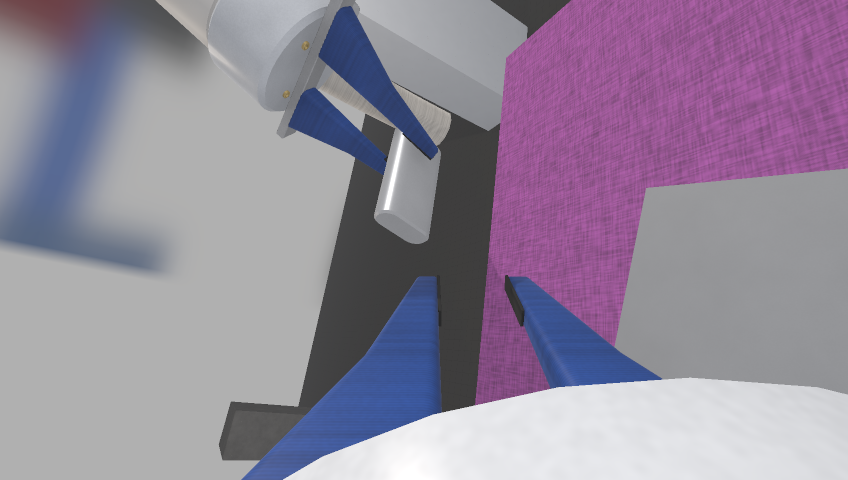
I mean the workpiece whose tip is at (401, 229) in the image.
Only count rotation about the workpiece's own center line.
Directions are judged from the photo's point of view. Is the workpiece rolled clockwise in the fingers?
Yes

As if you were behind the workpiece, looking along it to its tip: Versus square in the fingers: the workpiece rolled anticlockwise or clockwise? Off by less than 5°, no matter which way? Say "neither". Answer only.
Anticlockwise
